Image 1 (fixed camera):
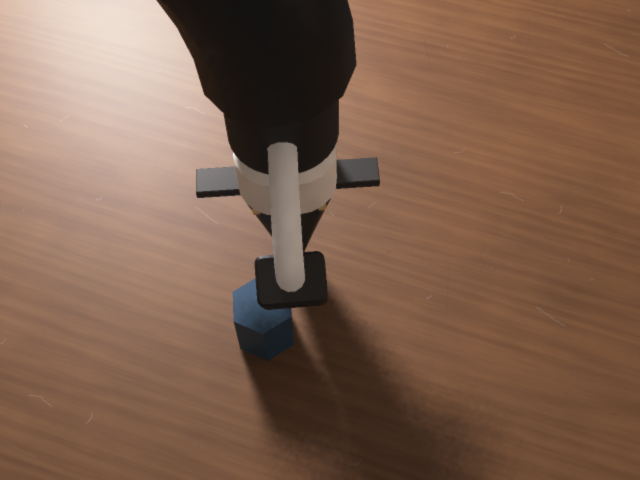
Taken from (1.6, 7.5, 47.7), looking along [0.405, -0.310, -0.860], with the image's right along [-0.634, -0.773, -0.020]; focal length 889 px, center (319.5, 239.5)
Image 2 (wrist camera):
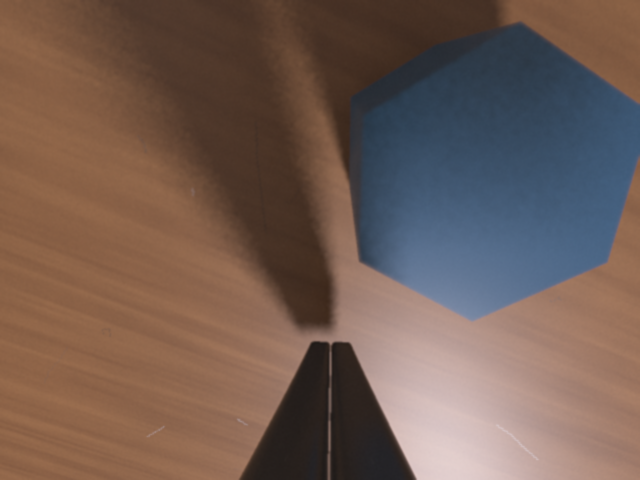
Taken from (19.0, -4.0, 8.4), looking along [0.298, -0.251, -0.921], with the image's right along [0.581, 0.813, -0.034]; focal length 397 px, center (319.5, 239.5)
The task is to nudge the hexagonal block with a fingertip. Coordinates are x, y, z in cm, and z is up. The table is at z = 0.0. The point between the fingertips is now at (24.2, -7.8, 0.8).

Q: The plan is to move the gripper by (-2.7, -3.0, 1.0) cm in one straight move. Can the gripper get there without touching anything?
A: Yes.

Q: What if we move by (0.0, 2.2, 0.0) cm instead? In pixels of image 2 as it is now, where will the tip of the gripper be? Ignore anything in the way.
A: (408, 321)

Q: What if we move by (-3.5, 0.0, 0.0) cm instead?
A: (236, 254)
